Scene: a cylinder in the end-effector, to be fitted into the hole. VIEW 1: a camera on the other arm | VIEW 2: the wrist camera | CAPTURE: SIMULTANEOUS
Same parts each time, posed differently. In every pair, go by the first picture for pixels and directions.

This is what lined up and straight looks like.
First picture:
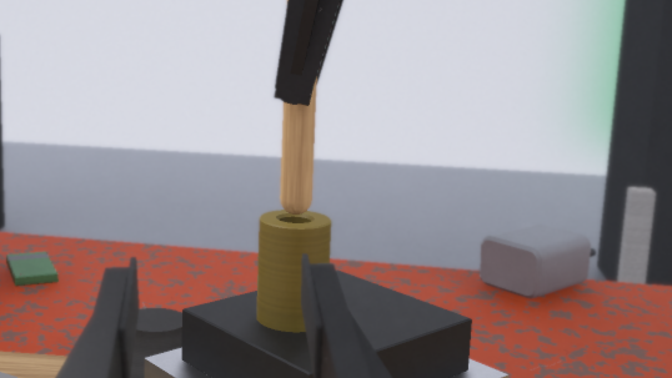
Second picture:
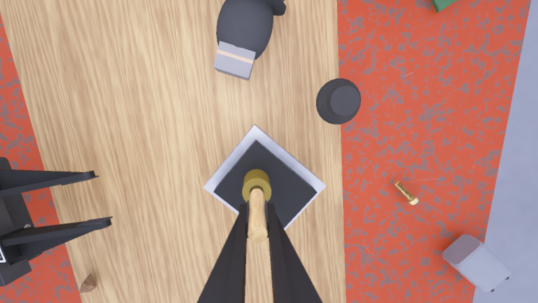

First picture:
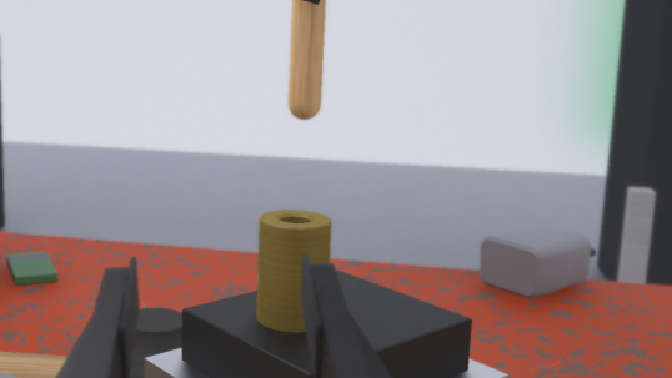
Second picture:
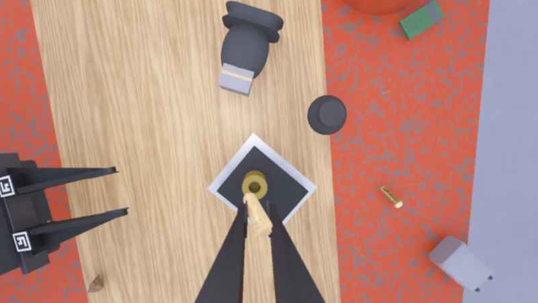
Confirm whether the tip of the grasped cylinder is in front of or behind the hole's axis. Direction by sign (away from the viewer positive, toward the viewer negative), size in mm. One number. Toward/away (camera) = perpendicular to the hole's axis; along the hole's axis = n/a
-3.9
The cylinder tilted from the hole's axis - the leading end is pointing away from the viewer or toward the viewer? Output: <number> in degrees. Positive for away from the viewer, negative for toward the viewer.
-7.2

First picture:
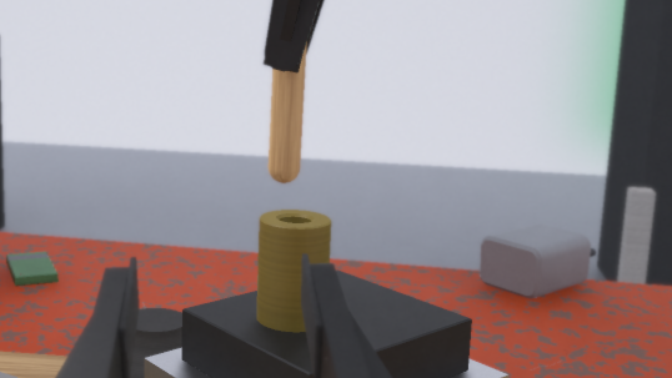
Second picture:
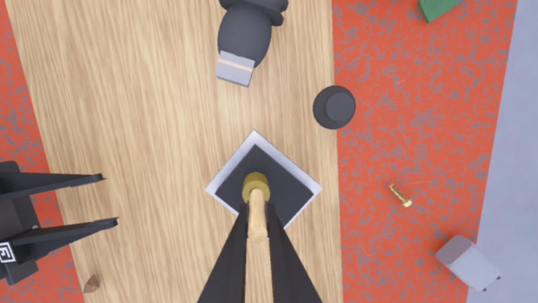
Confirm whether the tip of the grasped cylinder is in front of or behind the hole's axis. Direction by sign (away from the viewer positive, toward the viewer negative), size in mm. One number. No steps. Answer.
0.9
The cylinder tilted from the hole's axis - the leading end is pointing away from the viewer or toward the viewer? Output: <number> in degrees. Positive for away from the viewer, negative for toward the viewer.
0.3

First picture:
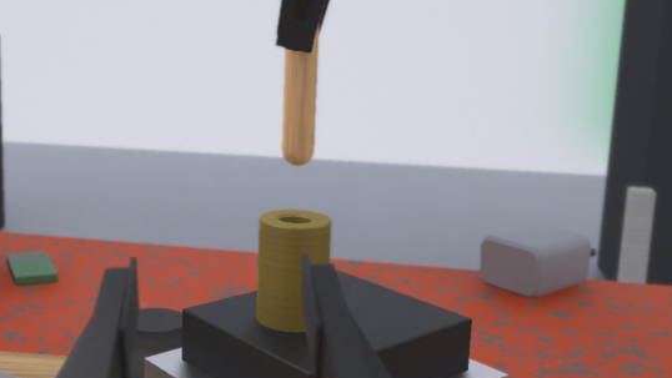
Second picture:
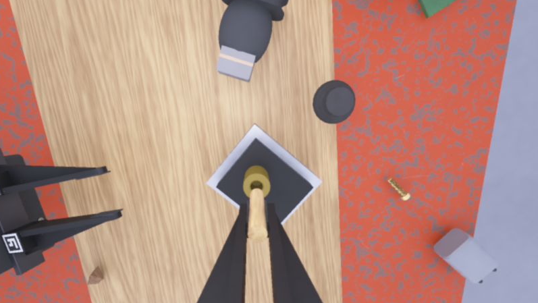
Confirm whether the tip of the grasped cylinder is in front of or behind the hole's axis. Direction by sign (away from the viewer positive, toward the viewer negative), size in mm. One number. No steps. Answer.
0.0
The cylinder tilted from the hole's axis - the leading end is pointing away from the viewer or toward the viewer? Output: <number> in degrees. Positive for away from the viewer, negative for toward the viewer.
0.0

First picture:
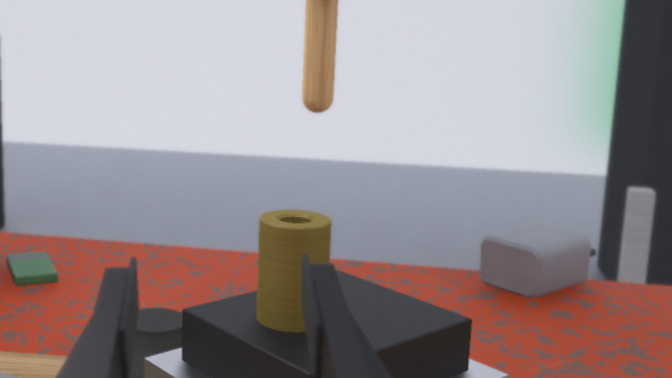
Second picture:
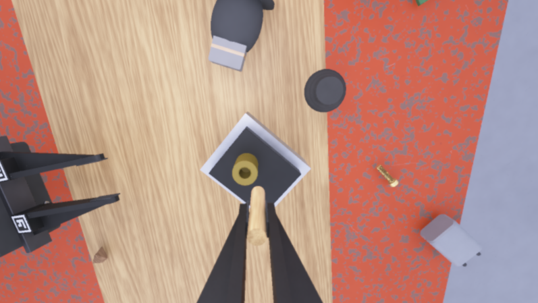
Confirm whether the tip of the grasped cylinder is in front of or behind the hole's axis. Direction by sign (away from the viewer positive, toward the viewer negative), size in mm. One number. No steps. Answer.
10.4
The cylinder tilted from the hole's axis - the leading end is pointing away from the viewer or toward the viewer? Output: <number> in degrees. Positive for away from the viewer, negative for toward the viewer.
0.0

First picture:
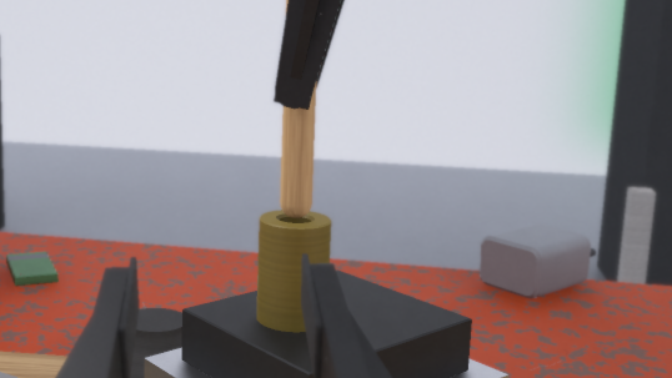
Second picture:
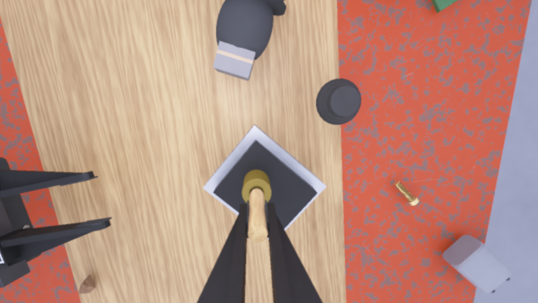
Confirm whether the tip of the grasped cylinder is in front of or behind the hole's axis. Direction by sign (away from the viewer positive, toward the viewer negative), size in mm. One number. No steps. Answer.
0.0
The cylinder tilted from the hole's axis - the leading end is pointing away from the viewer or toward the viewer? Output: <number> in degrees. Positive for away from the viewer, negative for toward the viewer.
-0.1
